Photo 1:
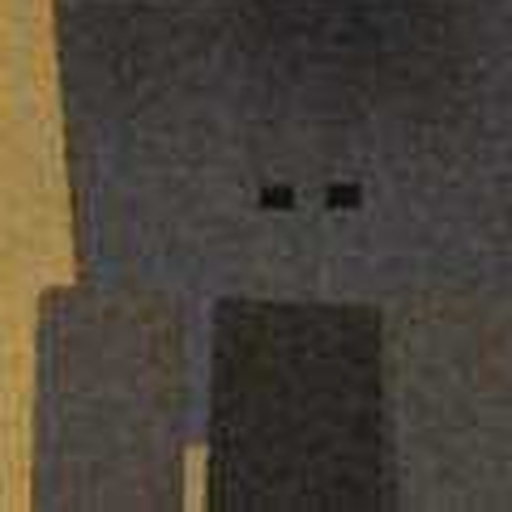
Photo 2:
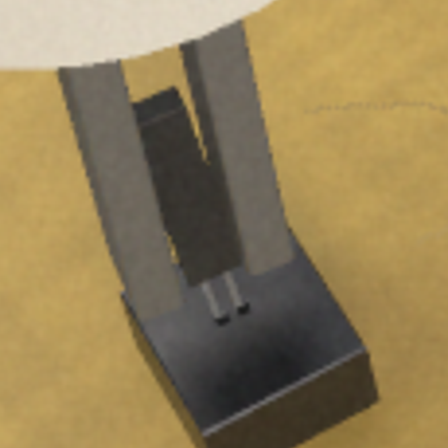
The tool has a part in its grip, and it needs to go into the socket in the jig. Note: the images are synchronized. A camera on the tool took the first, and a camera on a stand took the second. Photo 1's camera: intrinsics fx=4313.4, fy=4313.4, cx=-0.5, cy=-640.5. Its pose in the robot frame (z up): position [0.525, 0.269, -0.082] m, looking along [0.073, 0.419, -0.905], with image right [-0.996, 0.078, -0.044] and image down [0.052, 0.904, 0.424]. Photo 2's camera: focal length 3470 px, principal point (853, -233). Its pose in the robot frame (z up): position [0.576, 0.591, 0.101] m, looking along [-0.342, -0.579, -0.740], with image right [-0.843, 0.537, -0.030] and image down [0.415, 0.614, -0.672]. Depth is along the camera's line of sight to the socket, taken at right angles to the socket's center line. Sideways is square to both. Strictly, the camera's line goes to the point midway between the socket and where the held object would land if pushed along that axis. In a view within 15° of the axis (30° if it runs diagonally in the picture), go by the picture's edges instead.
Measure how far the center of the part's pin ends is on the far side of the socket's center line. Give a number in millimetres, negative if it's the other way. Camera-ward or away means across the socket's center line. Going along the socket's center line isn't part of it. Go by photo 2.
-0.1
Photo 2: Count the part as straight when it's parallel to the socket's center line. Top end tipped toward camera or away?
away
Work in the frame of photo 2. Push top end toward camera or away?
toward
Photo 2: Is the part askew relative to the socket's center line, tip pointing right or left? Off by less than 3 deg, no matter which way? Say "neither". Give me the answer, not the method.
neither
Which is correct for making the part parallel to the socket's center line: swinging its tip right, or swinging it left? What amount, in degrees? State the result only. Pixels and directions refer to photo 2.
left, 2.4 deg
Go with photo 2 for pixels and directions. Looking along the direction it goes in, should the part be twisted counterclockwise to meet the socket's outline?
Yes.
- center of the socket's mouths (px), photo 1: (310, 199)
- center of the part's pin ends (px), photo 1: (298, 221)
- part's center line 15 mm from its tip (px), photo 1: (292, 456)
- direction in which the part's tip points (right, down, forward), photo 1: [0.08, -0.37, 0.93]
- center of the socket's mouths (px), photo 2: (233, 314)
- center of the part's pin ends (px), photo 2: (227, 308)
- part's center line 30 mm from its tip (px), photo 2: (164, 138)
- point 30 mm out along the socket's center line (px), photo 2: (186, 152)
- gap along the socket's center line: 1.4 mm
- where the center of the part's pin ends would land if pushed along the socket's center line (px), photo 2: (229, 316)
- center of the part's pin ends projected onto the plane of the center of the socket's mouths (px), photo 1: (298, 199)
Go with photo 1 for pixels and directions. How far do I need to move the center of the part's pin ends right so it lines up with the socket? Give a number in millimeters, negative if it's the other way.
0.5
